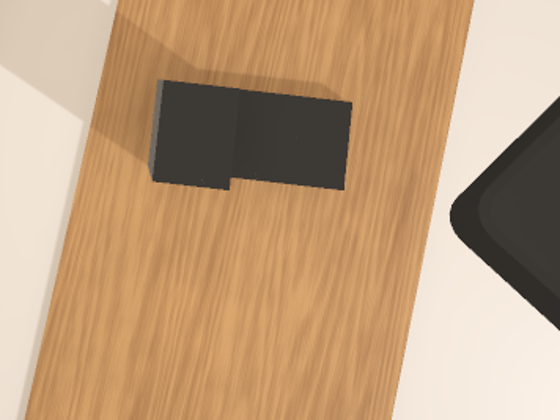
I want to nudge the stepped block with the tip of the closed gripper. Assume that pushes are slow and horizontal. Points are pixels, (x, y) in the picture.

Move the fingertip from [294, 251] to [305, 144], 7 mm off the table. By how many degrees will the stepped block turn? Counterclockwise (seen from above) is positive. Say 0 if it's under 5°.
25
